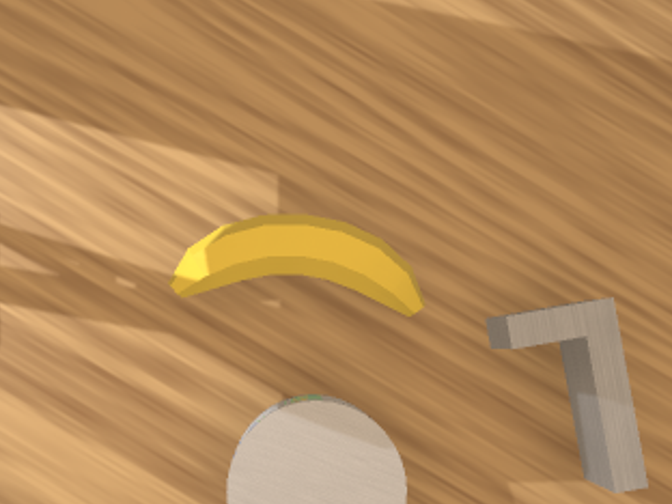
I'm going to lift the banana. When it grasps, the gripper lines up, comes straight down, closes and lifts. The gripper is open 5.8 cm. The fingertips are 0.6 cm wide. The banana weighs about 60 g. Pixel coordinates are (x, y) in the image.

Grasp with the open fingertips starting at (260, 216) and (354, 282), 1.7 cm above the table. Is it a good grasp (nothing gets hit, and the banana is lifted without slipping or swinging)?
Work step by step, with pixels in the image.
Way in: a finger hits the banana at (359, 277).
Answer: No.
